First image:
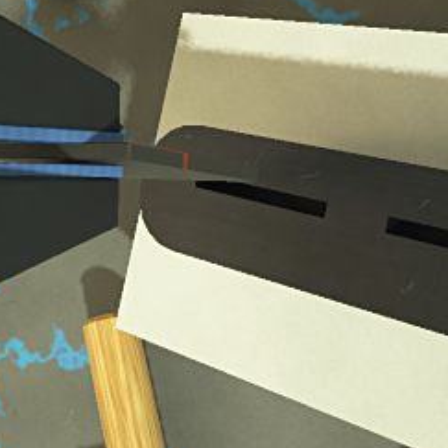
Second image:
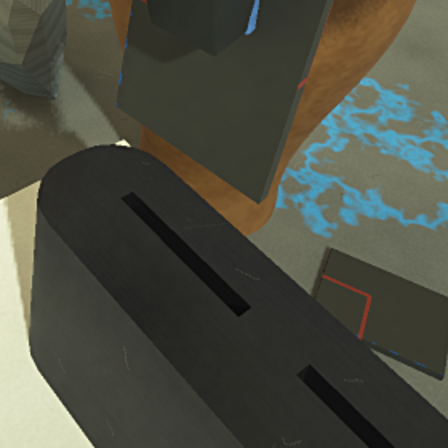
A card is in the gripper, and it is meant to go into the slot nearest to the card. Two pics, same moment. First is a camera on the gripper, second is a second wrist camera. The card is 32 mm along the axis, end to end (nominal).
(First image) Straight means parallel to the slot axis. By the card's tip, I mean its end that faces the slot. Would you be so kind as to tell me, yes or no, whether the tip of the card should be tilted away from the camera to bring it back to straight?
No
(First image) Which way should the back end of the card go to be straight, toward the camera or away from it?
Away from the camera, by 2°.
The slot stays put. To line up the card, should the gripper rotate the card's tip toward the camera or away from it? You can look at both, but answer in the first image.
Rotate the tip 2° toward the camera.
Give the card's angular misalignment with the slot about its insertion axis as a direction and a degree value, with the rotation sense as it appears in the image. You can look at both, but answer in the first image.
anticlockwise 10 deg
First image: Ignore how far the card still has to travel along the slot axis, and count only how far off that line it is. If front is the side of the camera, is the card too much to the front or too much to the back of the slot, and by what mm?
Too much to the back, 3.4 mm.
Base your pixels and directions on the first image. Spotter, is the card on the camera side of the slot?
No
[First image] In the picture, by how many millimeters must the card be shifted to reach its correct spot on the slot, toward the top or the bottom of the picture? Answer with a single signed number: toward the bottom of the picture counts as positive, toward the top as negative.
+1.4 mm
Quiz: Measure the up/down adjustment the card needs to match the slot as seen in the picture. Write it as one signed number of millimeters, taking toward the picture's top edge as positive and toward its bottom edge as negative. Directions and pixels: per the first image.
-1.4 mm
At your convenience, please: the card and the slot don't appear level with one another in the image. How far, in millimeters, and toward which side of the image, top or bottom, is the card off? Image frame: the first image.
Toward the top, 1.4 mm
